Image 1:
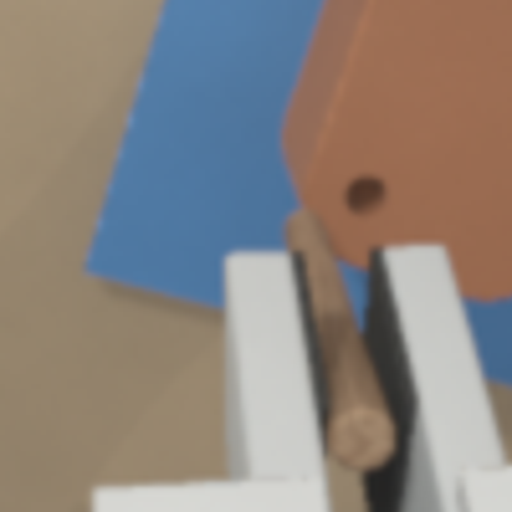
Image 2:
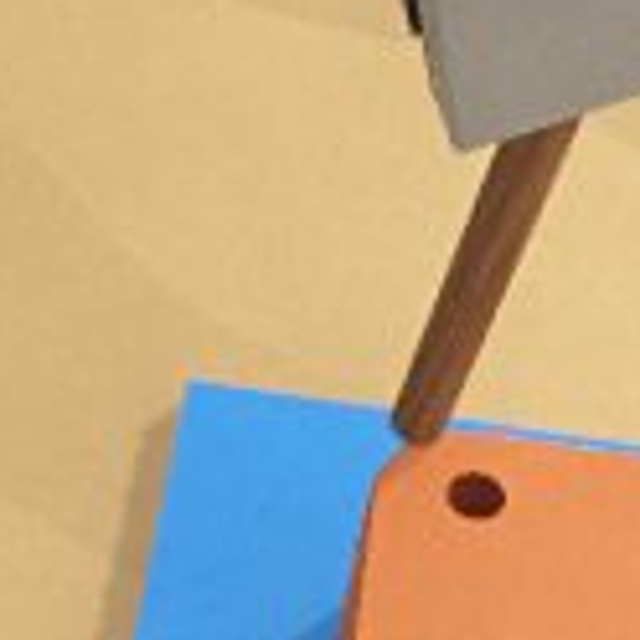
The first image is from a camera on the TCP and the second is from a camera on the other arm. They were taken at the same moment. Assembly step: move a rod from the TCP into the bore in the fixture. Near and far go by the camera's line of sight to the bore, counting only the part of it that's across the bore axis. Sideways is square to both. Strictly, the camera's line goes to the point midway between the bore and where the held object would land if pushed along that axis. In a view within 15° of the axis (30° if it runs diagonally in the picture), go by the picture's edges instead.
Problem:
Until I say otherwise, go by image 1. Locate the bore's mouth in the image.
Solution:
(366, 196)
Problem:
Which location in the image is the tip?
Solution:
(303, 229)
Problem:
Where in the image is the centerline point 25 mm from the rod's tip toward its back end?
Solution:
(319, 284)
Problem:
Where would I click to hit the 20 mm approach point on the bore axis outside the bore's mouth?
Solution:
(395, 258)
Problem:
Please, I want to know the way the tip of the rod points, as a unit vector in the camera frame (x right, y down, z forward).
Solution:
[0.06, -0.33, 0.94]
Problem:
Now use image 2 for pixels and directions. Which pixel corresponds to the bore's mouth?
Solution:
(475, 496)
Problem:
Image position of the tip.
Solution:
(414, 429)
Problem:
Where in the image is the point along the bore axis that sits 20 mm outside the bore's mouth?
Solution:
(521, 356)
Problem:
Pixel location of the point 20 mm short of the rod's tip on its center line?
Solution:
(480, 273)
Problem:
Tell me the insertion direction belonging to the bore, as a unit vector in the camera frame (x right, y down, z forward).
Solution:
[-0.01, 0.51, 0.86]
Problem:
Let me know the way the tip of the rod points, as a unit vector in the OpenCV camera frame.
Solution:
[-0.14, 0.57, 0.81]
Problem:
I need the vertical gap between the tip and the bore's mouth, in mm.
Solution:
0
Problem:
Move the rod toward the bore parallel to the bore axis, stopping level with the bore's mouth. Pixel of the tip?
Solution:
(413, 432)
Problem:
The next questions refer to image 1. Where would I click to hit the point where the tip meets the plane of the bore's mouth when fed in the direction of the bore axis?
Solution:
(303, 227)
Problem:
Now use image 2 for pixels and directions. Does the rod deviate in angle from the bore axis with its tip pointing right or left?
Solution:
left
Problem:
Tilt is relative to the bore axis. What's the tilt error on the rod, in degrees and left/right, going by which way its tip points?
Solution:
6° left
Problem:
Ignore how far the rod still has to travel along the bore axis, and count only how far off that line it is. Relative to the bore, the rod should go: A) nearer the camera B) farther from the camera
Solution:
A
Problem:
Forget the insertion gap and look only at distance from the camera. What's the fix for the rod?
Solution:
Move it toward the camera.
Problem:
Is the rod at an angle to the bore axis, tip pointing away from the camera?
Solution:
no
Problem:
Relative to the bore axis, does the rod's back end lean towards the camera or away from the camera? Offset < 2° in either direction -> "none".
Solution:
away
